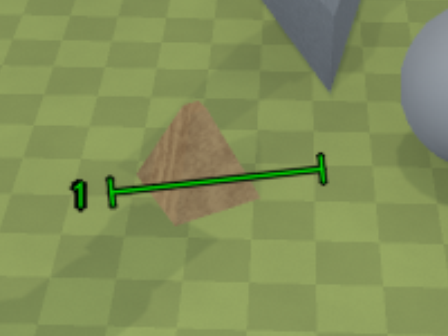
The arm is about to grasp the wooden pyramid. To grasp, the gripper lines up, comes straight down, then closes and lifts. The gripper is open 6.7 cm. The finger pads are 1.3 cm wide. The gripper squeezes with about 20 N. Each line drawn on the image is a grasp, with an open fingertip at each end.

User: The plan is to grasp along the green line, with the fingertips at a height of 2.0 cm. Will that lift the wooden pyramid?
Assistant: No.
